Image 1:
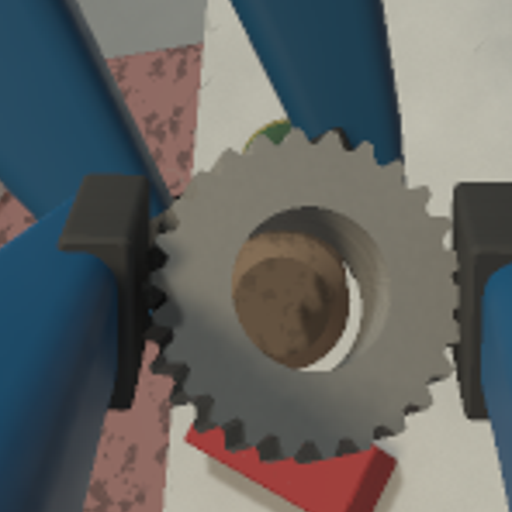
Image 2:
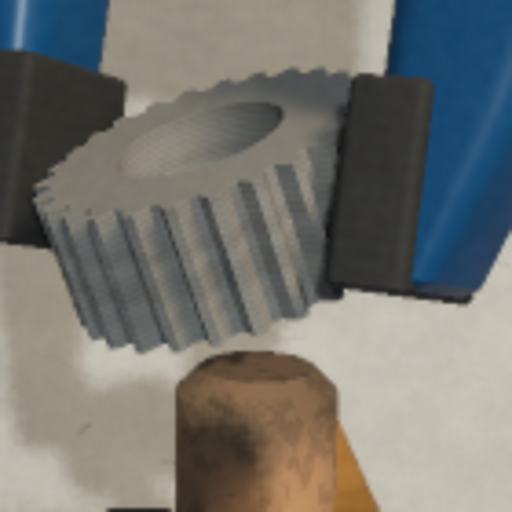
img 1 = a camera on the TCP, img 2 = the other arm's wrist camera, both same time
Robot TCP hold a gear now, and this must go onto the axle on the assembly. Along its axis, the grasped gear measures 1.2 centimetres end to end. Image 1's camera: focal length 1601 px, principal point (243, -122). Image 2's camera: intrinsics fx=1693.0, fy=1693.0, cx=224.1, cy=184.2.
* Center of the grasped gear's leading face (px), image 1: (287, 305)
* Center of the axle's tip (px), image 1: (281, 306)
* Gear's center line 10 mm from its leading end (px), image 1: (308, 290)
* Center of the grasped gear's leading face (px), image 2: (242, 265)
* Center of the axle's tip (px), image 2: (257, 366)
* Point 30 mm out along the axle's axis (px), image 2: (263, 11)
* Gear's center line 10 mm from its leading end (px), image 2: (205, 157)
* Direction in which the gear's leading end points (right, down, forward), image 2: [0.30, 0.89, 0.33]
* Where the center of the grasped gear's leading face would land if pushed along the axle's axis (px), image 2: (240, 370)
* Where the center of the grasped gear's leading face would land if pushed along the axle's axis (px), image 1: (288, 288)
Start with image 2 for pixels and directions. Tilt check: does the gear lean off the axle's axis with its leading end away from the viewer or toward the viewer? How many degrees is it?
Away, 11 degrees
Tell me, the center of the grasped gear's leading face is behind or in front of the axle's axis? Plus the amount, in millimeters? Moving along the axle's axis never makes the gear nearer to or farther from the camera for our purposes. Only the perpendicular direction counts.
In front, 1.3 mm
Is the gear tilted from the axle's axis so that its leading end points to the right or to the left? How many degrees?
Right, 18 degrees
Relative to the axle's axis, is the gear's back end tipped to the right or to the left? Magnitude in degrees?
Left, 18 degrees
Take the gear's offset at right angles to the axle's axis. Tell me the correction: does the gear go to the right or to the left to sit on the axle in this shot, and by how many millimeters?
To the right, 1.4 millimeters
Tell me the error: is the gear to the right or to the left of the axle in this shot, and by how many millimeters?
To the left, 1.4 millimeters
